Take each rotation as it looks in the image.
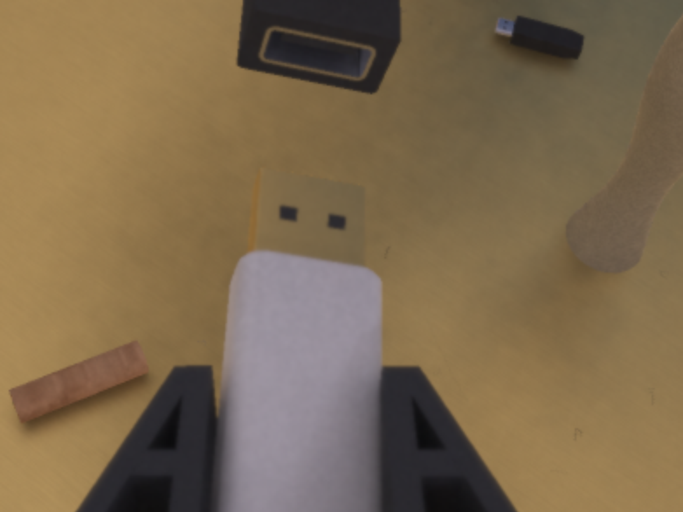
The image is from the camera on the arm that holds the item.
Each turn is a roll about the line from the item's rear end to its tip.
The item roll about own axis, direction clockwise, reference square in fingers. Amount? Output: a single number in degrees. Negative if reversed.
+14

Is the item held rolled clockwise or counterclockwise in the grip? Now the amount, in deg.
14 deg clockwise
